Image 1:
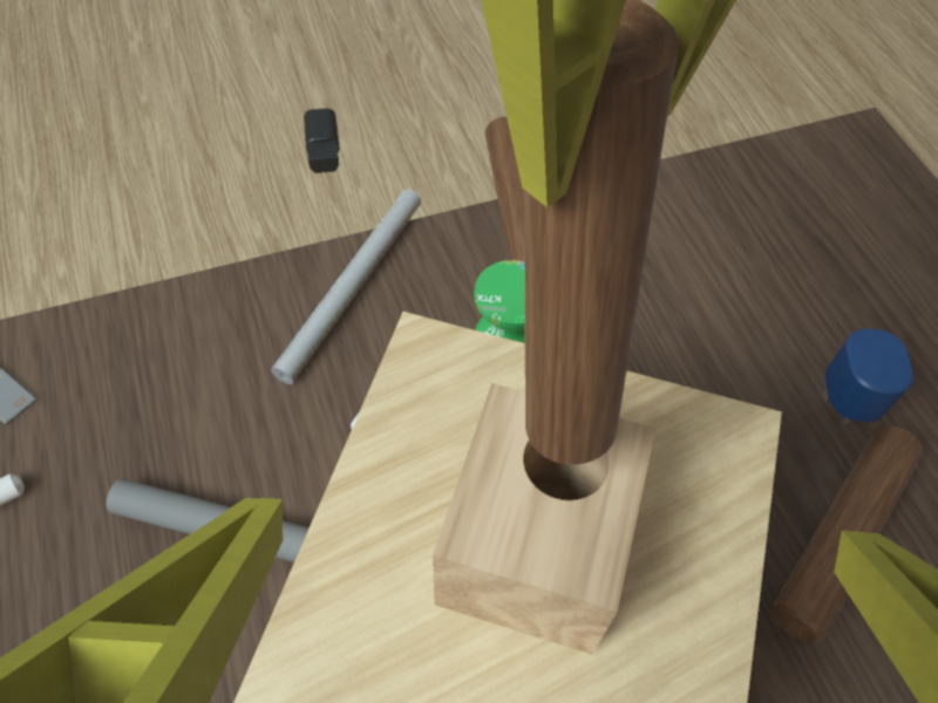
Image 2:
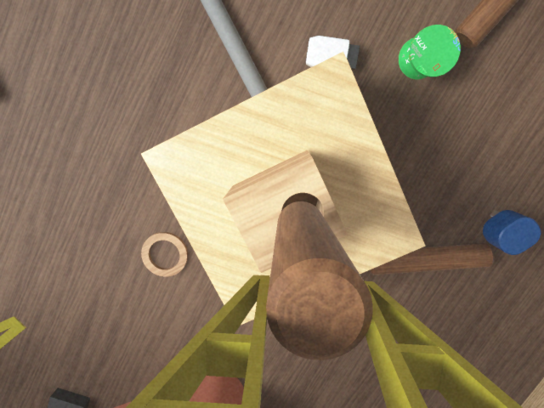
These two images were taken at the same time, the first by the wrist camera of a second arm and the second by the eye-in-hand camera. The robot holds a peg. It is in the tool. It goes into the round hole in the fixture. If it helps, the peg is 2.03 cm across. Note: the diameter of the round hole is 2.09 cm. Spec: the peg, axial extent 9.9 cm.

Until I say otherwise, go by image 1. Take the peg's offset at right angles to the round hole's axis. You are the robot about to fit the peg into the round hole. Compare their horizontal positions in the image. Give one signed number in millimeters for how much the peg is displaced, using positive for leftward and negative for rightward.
+0.8 mm
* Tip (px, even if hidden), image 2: [300, 223]
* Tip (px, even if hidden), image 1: [570, 429]
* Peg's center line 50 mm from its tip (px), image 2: [306, 250]
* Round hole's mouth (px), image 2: [302, 213]

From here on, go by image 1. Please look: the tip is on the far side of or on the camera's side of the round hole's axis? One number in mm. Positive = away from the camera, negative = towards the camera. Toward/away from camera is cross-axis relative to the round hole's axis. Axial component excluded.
-1.6

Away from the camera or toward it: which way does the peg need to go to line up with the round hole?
away
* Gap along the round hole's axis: 18.5 mm

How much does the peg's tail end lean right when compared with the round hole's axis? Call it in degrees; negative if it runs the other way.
-5
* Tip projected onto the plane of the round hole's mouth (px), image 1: [561, 465]
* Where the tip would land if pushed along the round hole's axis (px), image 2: [298, 213]
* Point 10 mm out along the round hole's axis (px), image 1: [571, 441]
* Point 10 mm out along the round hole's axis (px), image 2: [303, 218]
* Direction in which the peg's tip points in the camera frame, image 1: [0.06, 0.60, 0.80]
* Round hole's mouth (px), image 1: [565, 460]

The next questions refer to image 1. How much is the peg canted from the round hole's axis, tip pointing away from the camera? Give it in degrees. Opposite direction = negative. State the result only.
-2

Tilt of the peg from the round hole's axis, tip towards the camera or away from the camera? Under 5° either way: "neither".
neither
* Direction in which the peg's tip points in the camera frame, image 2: [0.04, -0.12, 0.99]
